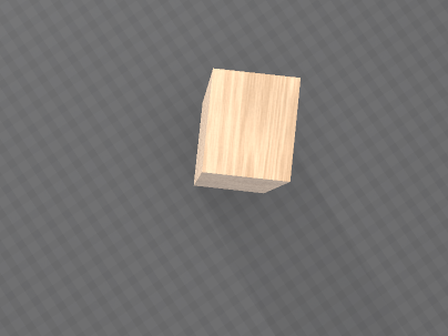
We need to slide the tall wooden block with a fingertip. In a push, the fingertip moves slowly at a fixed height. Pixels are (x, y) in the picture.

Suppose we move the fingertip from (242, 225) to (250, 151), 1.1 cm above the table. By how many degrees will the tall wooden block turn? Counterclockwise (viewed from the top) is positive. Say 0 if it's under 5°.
50
